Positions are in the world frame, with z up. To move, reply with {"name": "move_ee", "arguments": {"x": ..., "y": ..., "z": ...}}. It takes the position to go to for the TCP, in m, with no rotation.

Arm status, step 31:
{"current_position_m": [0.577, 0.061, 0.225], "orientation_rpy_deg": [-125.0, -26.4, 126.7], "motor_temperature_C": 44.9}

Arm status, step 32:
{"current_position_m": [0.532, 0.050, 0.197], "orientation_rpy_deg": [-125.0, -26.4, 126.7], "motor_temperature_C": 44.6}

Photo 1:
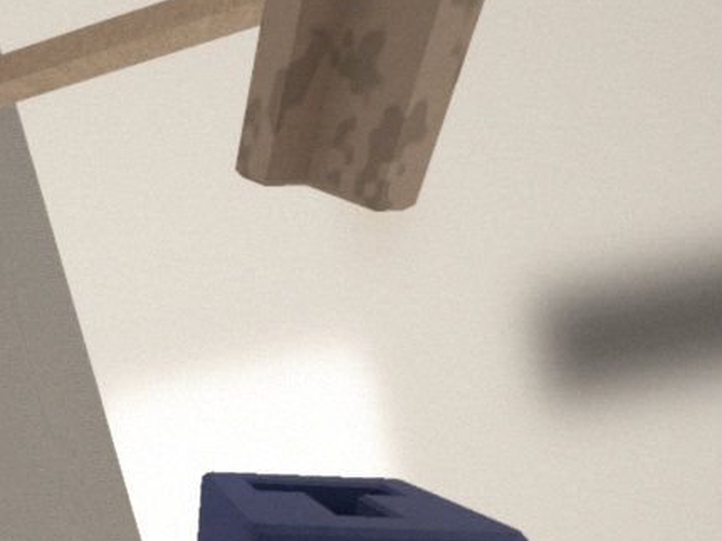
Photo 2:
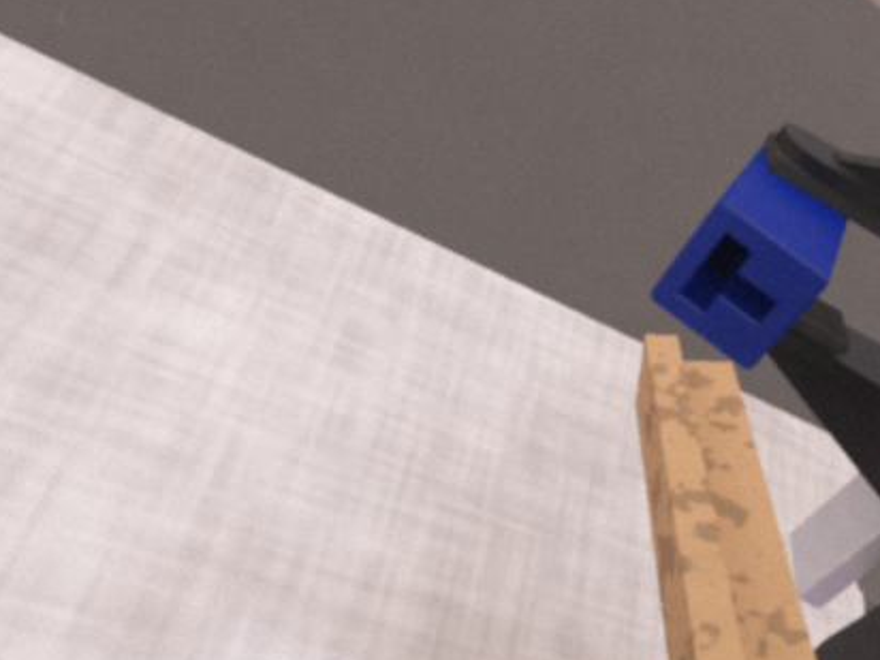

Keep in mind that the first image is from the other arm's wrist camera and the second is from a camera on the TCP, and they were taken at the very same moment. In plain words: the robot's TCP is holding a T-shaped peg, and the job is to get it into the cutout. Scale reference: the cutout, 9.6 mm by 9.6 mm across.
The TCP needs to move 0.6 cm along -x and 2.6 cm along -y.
{"name": "move_ee", "arguments": {"x": 0.526, "y": 0.024, "z": 0.197}}

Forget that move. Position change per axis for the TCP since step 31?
[-0.045, -0.011, -0.028]
